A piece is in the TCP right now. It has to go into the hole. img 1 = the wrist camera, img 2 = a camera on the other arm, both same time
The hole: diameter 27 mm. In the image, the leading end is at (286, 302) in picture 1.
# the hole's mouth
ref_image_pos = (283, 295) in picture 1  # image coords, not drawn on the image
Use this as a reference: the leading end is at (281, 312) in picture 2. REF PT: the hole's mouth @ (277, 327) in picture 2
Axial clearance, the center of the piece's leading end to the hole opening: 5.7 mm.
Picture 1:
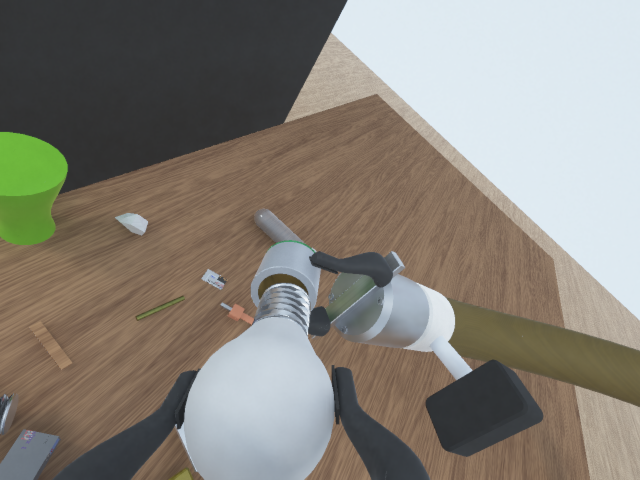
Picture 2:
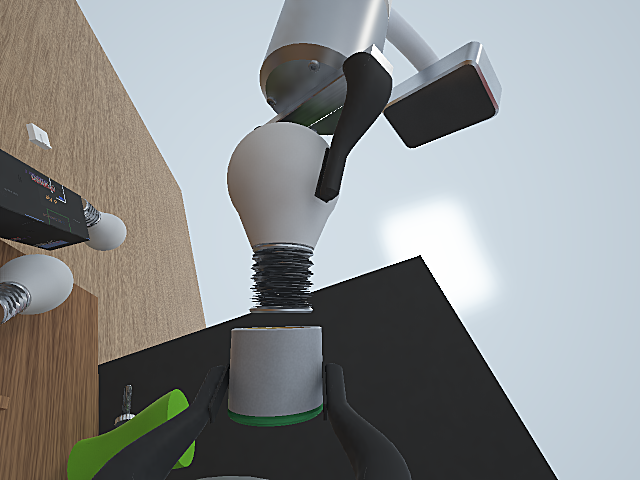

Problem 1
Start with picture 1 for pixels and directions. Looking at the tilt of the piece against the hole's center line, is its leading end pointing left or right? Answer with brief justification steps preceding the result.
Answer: Leading end at (286, 302)
50 mm back along its center line: (266, 390)
If it were straight, that would be at (261, 390)
The difference has a component of 4.5 px right
At about 2.78 px/mm, that's 4.5 / 2.78 = 1.6 mm
Its tail end leans asin(1.6 / 50) = 2° that way, so its leading end points left
Answer: Left
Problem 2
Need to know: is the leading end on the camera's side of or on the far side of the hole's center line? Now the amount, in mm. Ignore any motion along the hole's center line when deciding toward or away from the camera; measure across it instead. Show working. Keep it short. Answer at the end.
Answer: Picture 1: leading end at (286, 302), hole at (283, 295)
Picture 2: leading end at (281, 312), hole at (277, 327)
Let g be the gap along the axis, d the offset away from picture 1's camera, and s the offset to the right in picture 1
s ≈ 2.5 mm
In picture 1 it looks 3.0 mm out along the axis: 0.62 g + 0.78 d - 0.01 s = 3.0
In picture 2 it looks 5.7 mm out along the axis: 1.0 g - 0.01 d - 0.02 s = 5.7
Solving: g = 5.7 mm, d = -0.7 mm
Answer: 0.7 mm to the camera's side
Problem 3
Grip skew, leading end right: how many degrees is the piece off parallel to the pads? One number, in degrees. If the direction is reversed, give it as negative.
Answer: 5
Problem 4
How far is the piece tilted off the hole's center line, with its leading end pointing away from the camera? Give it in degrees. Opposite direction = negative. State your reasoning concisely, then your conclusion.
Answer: If it were straight, the piece would be seen about 40° from end-on
It's seen about 39° from end-on
Its tail end leans 40 - 39 = 1° towards the camera, so its leading end points away from the camera
Answer: 1
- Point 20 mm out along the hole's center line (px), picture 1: (275, 321)
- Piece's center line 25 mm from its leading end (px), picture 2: (283, 251)
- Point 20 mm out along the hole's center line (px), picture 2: (278, 277)
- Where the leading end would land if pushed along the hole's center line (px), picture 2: (281, 327)
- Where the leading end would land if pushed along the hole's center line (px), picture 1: (288, 295)
